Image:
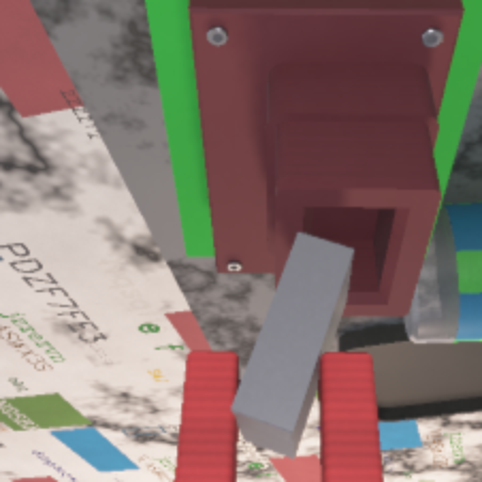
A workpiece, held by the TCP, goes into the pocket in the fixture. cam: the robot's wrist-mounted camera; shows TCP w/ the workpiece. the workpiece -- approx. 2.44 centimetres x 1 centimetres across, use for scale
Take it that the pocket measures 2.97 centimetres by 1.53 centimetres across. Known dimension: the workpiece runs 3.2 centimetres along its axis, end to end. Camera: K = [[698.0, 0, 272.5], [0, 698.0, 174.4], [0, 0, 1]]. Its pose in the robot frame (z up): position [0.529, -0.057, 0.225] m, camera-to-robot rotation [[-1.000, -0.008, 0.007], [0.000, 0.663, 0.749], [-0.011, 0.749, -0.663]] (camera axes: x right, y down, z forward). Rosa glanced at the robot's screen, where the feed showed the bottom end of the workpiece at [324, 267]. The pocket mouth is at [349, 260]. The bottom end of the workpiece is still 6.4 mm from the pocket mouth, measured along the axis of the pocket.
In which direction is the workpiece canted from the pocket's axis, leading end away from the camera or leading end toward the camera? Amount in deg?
toward, 9 degrees
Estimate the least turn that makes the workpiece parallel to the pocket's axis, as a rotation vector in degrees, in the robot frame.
[11, -20, 0]
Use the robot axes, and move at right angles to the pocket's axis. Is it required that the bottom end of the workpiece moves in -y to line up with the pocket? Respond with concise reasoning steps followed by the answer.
Move right ≈ 4.9 mm, along [-0.99, -0.10, 0.00]
Move away from the camera ≈ 7.4 mm, along [-0.10, 0.99, 0.00]
y: 4.9 × -0.1 + 7.4 × 0.99 = 6.8 mm
=> no
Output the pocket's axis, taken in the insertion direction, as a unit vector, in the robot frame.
[0.00, 0.00, -1.00]
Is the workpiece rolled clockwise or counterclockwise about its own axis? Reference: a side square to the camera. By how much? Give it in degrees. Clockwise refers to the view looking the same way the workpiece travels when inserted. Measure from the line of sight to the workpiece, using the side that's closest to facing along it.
counterclockwise, 6 degrees
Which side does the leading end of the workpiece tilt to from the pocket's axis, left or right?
right
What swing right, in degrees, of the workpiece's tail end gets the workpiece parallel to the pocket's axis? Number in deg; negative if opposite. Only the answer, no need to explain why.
21
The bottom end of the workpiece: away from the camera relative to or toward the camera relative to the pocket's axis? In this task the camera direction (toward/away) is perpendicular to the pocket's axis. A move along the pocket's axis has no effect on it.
toward
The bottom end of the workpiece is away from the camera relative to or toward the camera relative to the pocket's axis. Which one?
toward
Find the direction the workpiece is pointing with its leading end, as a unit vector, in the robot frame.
[-0.33, -0.19, -0.92]
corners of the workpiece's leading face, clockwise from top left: [298, 230], [354, 248], [346, 299], [299, 284]
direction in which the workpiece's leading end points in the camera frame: [0.34, -0.81, 0.47]
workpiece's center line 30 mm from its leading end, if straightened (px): [331, 426]
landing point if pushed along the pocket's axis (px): [323, 239]
